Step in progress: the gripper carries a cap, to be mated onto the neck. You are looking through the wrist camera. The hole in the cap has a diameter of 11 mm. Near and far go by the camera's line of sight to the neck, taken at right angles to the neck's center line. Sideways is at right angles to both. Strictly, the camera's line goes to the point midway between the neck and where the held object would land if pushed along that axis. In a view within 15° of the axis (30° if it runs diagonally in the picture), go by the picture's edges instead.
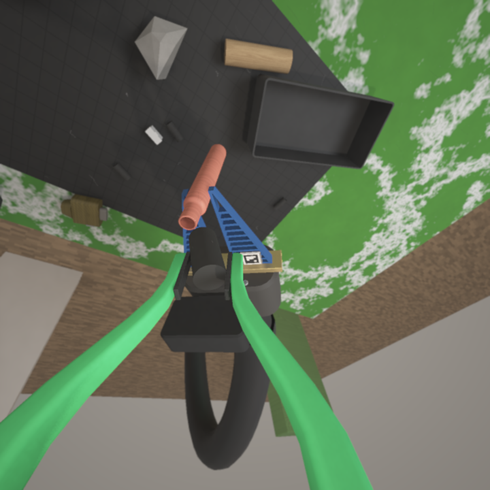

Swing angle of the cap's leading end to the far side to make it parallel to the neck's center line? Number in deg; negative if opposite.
-16
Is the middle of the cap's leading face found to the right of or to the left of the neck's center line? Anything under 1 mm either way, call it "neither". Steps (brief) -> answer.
Leading end at (202, 238), neck at (187, 223)
Gap along the axis ≈ 10.5 mm
Pushed straight on, it lands at (206, 225)
Its miss has a component of 18.8 px right
Scale that way ≈ 1.84 px/mm
Offset = 18.8 / 1.84 = 10.2 mm
Final answer: right
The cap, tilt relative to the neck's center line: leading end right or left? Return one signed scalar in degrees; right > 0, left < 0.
-15
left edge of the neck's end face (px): (178, 219)
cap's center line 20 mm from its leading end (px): (207, 262)
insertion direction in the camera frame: [0.08, -0.69, 0.71]
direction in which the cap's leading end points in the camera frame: [-0.26, -0.57, 0.78]
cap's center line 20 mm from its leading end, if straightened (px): (193, 267)
